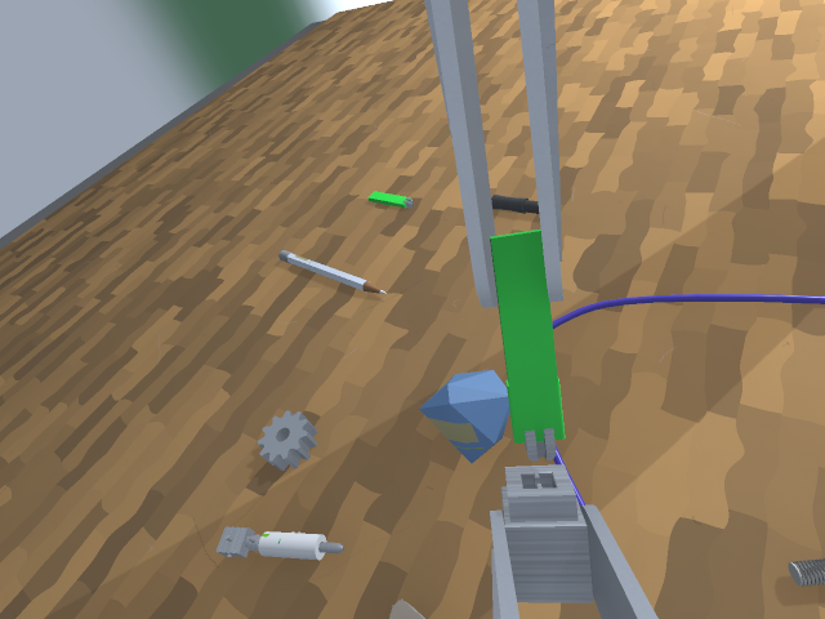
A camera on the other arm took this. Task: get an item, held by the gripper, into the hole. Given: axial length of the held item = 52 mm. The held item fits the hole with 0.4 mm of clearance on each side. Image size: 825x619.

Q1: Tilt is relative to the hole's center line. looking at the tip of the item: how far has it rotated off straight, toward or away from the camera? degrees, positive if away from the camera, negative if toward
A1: +7°

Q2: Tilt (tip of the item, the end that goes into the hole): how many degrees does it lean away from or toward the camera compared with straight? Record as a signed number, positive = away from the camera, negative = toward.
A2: 7°

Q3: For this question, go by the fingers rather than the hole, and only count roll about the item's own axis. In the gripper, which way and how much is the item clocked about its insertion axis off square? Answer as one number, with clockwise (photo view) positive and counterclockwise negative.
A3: -11°

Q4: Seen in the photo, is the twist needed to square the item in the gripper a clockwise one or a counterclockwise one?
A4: It's a clockwise twist.

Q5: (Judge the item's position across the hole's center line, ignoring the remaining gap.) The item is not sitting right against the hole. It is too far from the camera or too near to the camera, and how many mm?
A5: Too far from the camera, by 2 mm.

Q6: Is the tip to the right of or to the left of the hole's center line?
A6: right

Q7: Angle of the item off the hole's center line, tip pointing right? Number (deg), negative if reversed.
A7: 1

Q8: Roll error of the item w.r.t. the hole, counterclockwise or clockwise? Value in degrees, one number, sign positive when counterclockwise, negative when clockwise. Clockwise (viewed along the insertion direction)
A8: 2

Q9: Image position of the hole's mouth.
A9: (537, 479)

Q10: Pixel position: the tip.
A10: (540, 455)

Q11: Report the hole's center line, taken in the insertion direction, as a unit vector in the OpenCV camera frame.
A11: [0.11, 0.99, 0.10]

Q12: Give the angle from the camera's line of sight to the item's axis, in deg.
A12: 58°

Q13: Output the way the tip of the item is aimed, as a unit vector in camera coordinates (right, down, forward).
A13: [0.16, 0.96, 0.21]

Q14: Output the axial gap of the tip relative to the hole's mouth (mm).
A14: 5 mm

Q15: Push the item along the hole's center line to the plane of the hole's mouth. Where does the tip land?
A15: (542, 475)

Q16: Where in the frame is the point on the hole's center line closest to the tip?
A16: (535, 460)

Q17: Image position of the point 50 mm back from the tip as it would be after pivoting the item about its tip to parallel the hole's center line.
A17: (521, 243)
